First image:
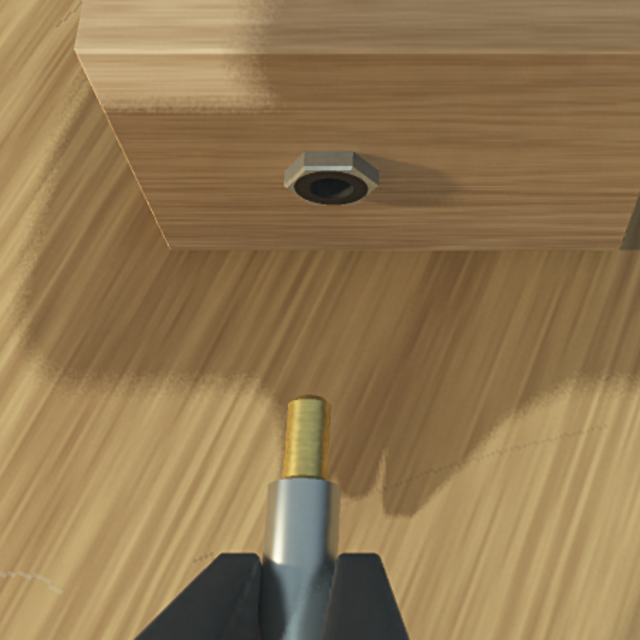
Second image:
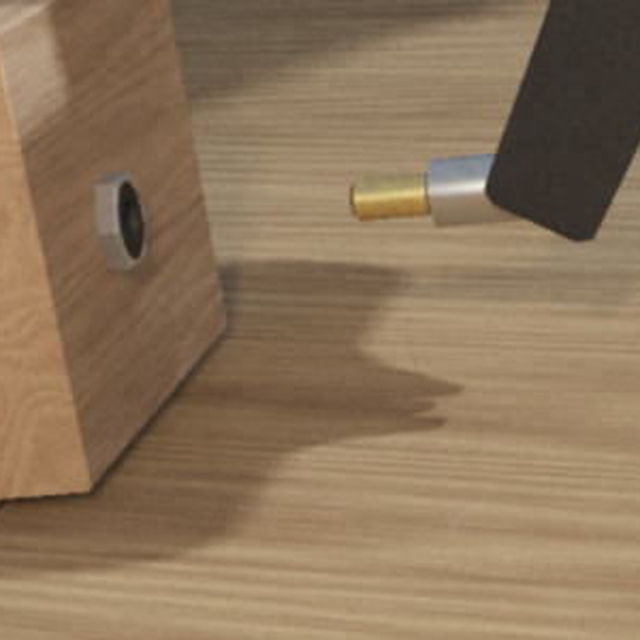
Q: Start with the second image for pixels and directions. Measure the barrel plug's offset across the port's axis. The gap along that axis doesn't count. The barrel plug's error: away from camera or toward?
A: Toward the camera.

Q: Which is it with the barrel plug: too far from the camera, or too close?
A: Too close to the camera, 1 mm.

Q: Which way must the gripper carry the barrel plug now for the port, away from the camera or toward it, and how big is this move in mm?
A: Away from the camera, 1 mm.
